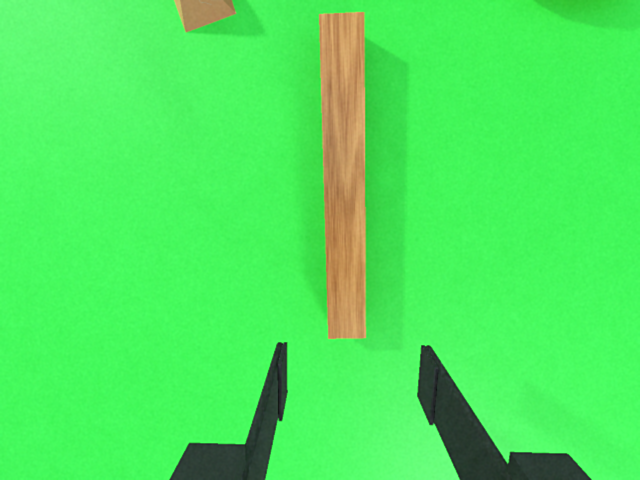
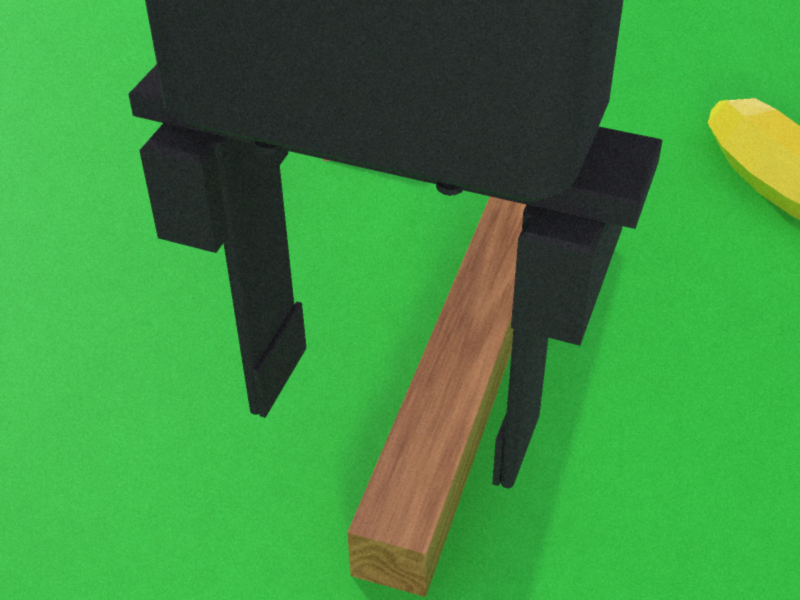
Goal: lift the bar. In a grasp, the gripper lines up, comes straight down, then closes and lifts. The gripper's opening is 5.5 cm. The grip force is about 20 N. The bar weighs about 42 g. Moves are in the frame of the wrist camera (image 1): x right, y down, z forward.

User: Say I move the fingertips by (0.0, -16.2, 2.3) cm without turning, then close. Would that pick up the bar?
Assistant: Yes

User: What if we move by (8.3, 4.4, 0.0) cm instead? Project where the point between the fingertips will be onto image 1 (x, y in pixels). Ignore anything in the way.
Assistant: (549, 473)

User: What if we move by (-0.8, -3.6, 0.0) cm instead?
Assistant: (334, 283)

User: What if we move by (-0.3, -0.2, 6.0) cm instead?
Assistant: (337, 324)

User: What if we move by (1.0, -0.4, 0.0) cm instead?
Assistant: (376, 360)

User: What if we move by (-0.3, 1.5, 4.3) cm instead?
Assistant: (340, 362)

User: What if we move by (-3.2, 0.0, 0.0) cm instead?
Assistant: (275, 369)

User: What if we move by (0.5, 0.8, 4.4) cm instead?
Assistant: (353, 350)

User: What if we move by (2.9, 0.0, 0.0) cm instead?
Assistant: (422, 369)
